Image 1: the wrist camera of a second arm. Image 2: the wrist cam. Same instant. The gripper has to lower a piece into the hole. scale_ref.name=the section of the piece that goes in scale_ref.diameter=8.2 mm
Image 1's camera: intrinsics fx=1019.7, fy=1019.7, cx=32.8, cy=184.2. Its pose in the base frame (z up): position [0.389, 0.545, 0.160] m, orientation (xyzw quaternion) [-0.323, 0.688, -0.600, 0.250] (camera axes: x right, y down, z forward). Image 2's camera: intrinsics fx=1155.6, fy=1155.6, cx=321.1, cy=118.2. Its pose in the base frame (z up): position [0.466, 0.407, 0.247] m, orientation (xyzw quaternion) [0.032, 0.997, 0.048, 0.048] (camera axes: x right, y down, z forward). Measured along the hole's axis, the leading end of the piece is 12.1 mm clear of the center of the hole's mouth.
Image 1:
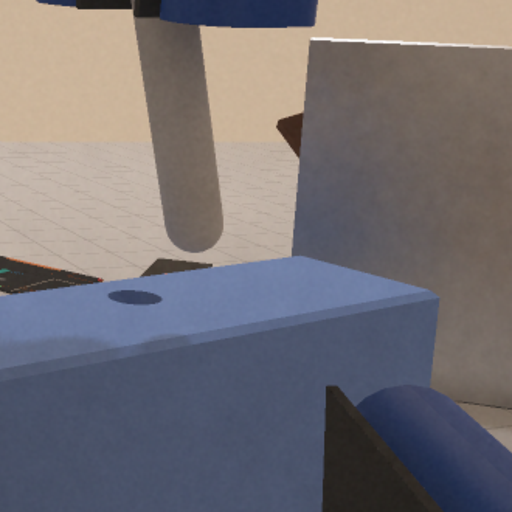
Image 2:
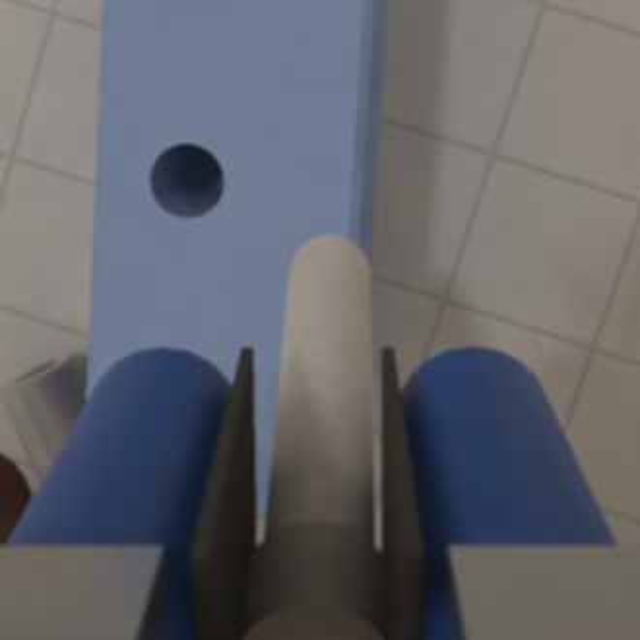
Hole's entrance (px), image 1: (134, 297)
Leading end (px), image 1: (197, 248)
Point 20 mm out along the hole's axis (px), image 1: (142, 173)
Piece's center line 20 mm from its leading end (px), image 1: (179, 117)
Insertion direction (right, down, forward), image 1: [-0.04, 0.99, 0.15]
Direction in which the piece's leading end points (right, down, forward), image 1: [0.18, 0.90, 0.39]
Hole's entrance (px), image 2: (187, 181)
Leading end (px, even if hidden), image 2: (330, 254)
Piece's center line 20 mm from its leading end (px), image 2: (326, 374)
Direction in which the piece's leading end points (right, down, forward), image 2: [0.03, -0.42, 0.91]
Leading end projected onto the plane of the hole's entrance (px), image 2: (339, 231)
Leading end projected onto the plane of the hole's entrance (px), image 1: (191, 331)

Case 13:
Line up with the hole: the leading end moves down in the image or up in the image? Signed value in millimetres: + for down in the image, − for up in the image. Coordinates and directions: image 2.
-5.6

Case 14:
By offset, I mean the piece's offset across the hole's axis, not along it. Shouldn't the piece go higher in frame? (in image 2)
Yes

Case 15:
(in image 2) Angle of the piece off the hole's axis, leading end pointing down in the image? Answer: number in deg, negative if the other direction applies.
-19

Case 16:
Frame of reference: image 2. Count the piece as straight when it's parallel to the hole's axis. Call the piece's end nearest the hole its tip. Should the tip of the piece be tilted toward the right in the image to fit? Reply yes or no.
yes

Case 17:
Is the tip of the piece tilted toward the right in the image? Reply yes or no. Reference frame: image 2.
no

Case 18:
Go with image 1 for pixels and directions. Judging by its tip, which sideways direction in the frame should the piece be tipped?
Left
